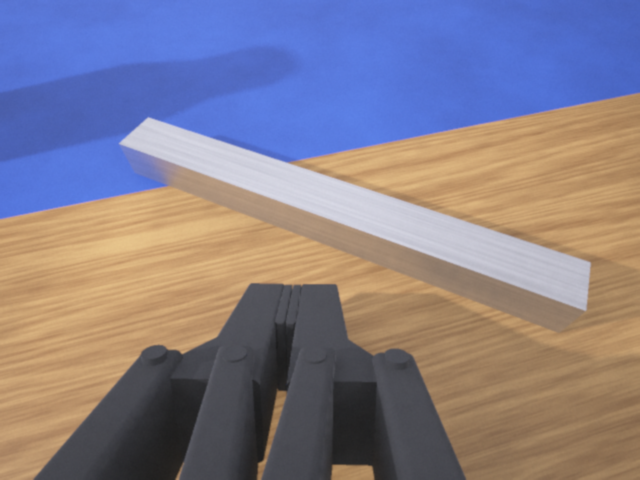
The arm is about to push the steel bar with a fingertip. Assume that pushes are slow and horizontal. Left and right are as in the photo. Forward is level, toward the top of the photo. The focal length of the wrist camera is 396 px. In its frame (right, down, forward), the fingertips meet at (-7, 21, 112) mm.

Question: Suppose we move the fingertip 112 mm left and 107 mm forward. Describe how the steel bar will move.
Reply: It slides along with almost no turn.

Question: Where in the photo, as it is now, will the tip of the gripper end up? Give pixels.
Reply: (51, 94)
